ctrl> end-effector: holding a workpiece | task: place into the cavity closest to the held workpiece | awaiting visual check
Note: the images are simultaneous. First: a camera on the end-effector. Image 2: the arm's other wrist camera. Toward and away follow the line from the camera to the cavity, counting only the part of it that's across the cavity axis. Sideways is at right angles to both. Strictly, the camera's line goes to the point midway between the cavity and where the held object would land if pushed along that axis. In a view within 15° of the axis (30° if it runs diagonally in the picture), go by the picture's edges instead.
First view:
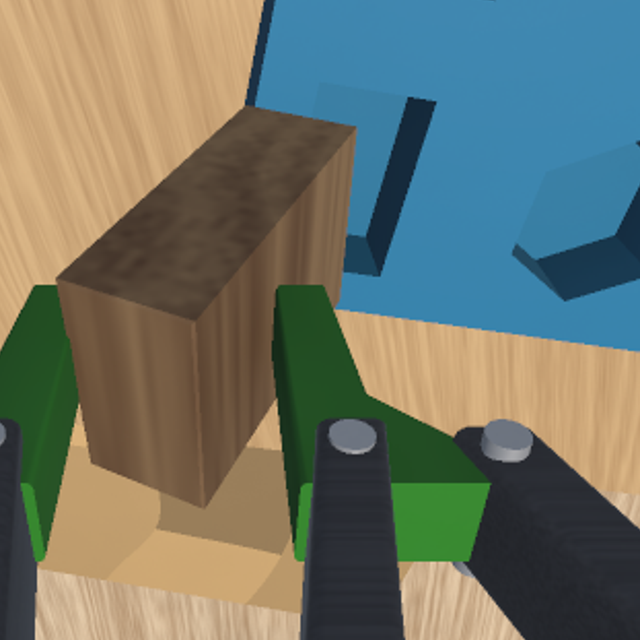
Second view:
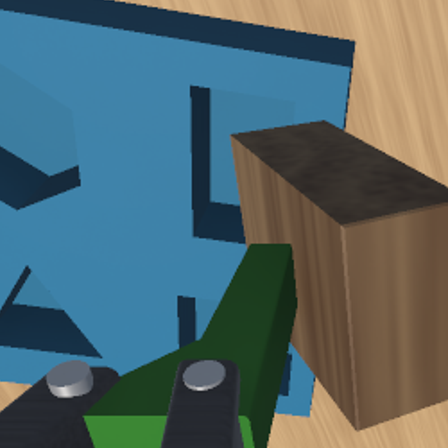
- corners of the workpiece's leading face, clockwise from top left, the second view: [229, 133], [324, 119], [336, 271], [253, 292]
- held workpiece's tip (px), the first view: [296, 207]
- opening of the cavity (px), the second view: [240, 173]
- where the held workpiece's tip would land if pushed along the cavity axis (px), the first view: [289, 177]
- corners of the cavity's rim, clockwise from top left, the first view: [319, 81], [437, 101], [379, 277], [276, 262]
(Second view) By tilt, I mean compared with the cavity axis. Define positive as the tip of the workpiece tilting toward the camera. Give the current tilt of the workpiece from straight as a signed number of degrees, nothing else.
-18.7
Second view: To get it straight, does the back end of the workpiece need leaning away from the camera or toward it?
Away from the camera
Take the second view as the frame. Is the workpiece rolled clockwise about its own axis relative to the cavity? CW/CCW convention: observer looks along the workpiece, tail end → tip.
no
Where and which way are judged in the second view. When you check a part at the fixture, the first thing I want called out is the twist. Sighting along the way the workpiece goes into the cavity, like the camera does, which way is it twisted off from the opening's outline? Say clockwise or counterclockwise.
counterclockwise
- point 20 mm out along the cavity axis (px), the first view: [370, 236]
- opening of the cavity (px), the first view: [352, 186]
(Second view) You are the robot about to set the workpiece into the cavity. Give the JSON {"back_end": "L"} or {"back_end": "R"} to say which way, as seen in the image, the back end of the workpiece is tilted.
{"back_end": "R"}
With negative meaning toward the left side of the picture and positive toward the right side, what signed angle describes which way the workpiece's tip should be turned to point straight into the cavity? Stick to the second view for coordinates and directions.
+22.0°
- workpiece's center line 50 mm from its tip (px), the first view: [138, 398]
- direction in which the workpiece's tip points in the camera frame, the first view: [0.46, -0.60, 0.65]
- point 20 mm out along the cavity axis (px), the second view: [220, 219]
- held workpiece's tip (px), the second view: [287, 208]
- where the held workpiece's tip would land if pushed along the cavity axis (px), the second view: [295, 181]
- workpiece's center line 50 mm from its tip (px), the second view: [407, 317]
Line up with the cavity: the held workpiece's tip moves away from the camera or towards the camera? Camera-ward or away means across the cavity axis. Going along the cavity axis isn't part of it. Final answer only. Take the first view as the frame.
away
